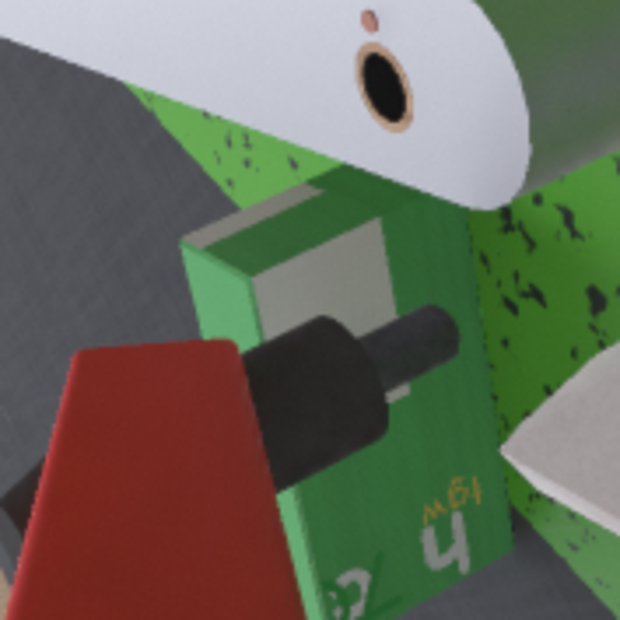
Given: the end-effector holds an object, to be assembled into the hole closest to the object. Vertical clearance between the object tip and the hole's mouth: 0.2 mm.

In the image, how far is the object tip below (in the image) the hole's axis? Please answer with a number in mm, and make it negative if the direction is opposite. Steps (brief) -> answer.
Leading end at (446, 328), hole at (384, 87)
Gap along the axis ≈ 0.2 mm
Pushed straight in, it lands at (447, 327)
Its miss has a component of 243.4 px toward the bottom of the picture
Scale that way ≈ 11.49 px/mm
Offset = 243.4 / 11.49 = 21.2 mm
Answer: 21.2
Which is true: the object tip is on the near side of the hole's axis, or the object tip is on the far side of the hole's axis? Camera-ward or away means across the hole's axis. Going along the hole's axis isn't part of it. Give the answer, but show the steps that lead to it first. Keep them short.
Leading end at (446, 328), hole at (384, 87)
Gap along the axis ≈ 0.2 mm
Pushed straight in, it lands at (447, 327)
Its miss has a component of 44.0 px to the far side
Scale that way ≈ 5.77 px/mm
Offset = 44.0 / 5.77 = 7.6 mm
Answer: far side
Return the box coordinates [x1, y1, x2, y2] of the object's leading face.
[433, 308, 460, 347]
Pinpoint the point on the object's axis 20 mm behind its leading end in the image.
(261, 422)
